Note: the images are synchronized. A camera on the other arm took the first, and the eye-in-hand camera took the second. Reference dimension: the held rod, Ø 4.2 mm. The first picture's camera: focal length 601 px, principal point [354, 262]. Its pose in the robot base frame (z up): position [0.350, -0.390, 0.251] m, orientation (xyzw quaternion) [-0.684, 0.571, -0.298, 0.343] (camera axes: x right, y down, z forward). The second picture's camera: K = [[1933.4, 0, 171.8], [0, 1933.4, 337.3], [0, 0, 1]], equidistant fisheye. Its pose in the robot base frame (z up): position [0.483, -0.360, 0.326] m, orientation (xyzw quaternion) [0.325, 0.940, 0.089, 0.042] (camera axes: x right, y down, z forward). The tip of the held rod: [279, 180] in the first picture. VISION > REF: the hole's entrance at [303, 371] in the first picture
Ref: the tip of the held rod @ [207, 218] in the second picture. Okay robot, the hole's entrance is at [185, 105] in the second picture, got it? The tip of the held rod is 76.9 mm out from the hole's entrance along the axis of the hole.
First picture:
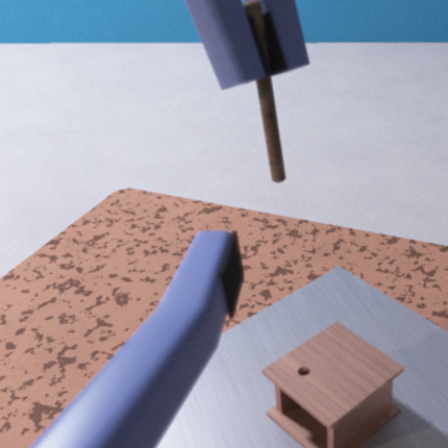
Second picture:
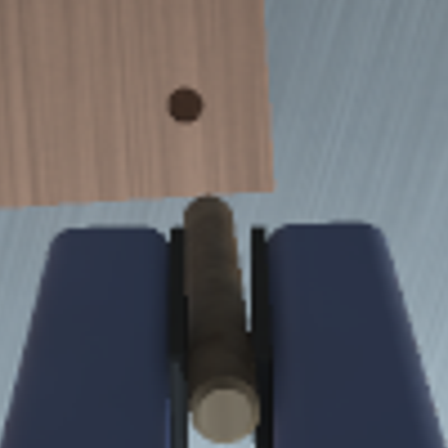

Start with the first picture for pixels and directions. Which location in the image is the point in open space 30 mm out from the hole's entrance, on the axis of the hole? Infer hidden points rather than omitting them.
[300, 307]
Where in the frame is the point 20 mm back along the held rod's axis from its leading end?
[268, 112]
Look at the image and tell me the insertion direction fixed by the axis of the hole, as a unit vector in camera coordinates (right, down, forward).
[-0.02, 0.81, 0.59]
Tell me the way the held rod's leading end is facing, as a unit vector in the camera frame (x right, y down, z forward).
[0.07, 0.84, 0.53]
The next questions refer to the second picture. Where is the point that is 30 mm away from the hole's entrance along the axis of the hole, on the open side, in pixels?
[181, 127]
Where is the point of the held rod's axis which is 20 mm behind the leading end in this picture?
[213, 284]
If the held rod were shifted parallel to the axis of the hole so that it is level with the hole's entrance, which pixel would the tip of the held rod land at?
[209, 133]
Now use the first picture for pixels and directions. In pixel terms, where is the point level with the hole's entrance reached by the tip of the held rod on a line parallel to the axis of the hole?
[291, 370]
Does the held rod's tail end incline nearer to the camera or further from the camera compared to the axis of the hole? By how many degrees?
4.1° further
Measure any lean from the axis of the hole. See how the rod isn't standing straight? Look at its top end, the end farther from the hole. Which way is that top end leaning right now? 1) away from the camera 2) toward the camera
1
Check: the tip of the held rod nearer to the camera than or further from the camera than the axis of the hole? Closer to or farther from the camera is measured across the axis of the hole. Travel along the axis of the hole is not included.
Further
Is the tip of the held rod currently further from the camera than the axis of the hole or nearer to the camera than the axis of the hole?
Further
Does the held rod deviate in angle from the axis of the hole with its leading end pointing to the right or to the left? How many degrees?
4.5° right
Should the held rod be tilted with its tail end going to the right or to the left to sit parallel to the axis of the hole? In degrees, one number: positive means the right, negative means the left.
4.5
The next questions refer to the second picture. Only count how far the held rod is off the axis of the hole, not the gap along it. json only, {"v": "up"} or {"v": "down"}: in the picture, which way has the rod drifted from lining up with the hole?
{"v": "down"}
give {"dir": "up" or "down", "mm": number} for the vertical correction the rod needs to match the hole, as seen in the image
{"dir": "up", "mm": 3.4}
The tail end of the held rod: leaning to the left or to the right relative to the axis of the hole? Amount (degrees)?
1.4° right
